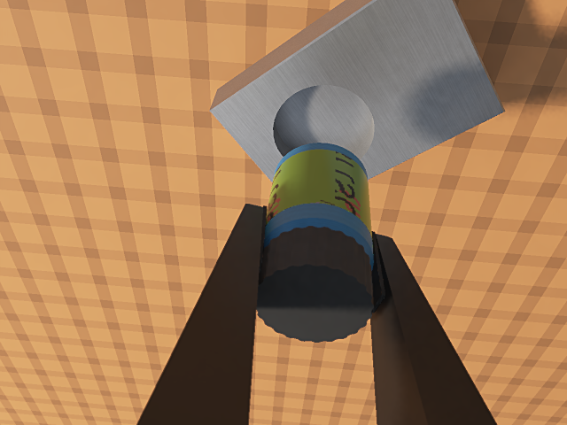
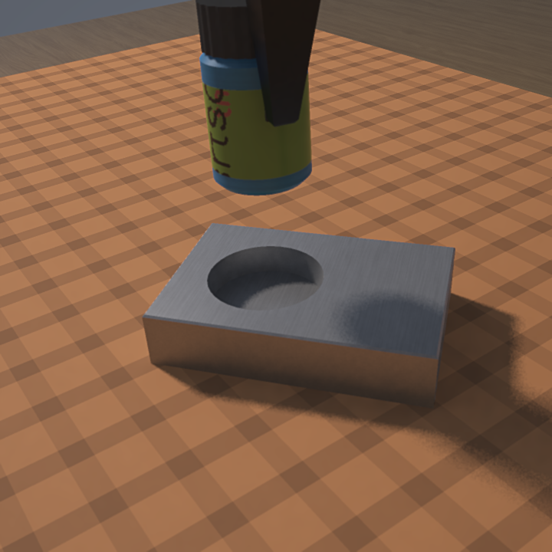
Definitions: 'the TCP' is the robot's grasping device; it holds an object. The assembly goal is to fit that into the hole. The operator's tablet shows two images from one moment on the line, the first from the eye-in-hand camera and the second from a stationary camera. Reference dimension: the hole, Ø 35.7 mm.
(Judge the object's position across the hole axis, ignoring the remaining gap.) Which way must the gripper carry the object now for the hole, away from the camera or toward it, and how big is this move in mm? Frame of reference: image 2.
Toward the camera, 2.2 mm.
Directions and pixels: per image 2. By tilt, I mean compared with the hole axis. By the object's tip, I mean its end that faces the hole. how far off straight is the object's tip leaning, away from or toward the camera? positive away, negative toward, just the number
-2.0°
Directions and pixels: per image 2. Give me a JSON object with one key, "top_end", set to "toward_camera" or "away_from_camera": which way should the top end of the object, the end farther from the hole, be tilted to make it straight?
{"top_end": "toward_camera"}
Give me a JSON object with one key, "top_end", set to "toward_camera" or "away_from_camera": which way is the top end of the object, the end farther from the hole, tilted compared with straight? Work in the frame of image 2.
{"top_end": "away_from_camera"}
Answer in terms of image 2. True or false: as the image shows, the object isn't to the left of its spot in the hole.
True
